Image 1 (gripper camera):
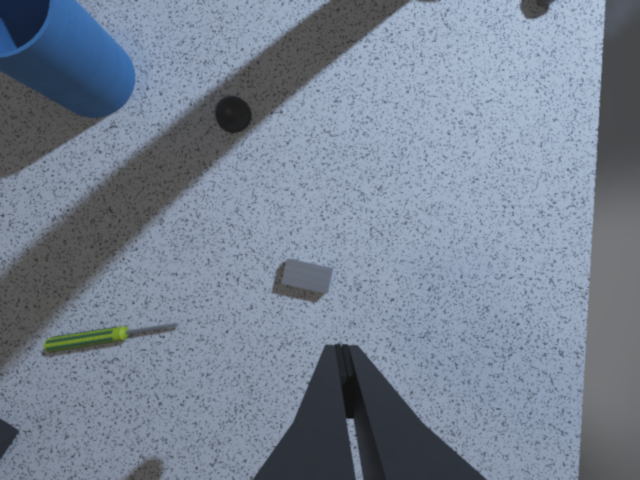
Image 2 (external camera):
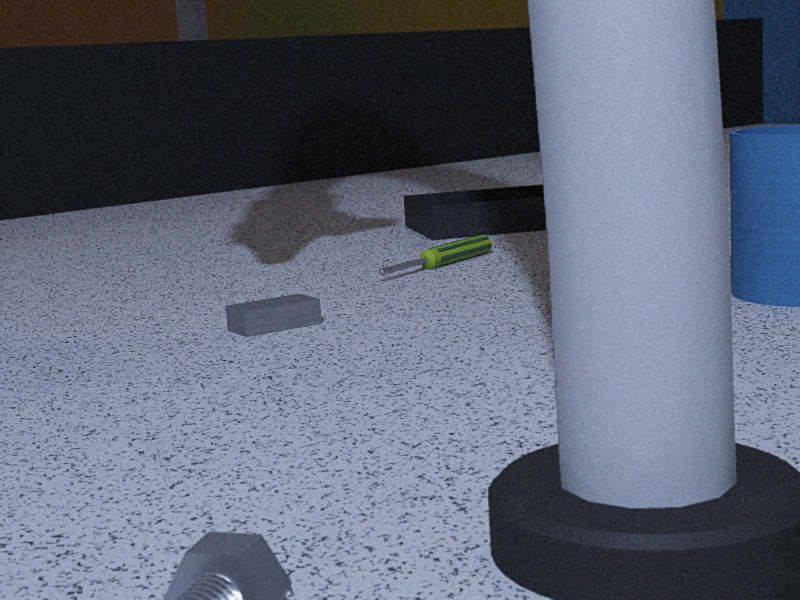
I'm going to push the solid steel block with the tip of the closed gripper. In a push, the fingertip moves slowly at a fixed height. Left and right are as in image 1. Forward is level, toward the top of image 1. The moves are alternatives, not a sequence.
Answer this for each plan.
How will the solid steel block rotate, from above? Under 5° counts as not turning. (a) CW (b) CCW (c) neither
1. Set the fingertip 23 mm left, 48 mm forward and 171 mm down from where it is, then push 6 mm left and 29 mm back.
b
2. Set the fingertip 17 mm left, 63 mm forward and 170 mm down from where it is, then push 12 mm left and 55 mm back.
b
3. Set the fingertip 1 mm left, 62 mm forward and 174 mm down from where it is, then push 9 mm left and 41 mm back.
a
